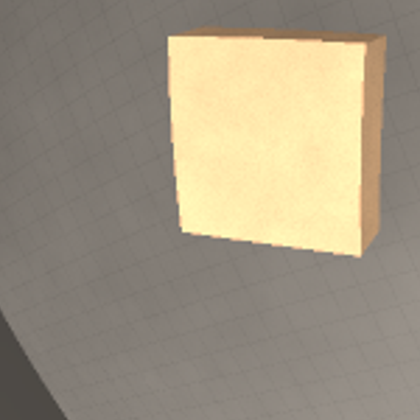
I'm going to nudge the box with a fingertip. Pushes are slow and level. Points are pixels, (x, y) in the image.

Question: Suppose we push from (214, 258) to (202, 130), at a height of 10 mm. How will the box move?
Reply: It slides, and turns clockwise by about 35° (seen from above).

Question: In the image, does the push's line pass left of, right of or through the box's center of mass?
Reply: Left of it
